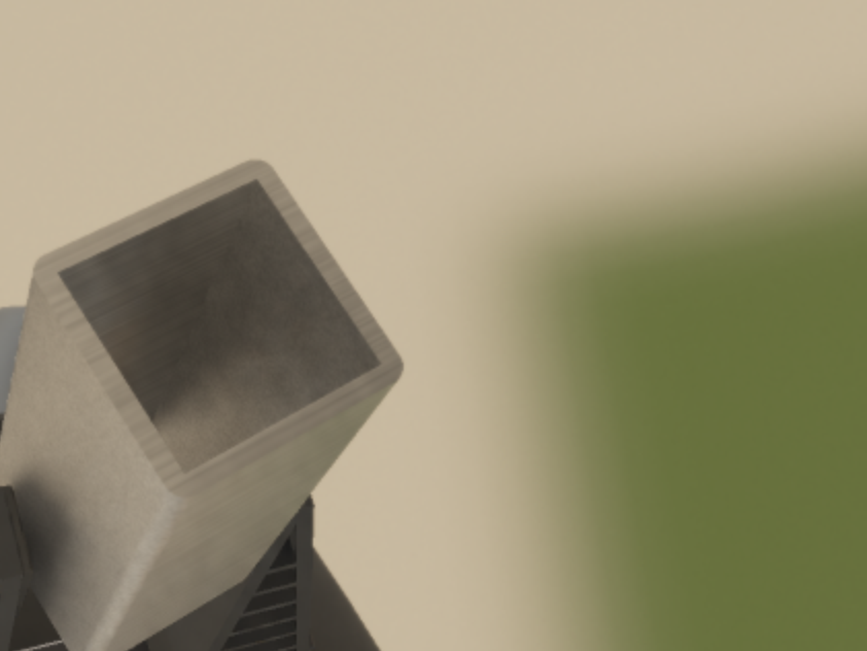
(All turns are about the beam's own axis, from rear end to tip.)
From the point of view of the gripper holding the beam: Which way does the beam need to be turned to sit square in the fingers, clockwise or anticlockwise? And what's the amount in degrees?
17° anticlockwise
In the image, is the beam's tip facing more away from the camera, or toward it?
Toward
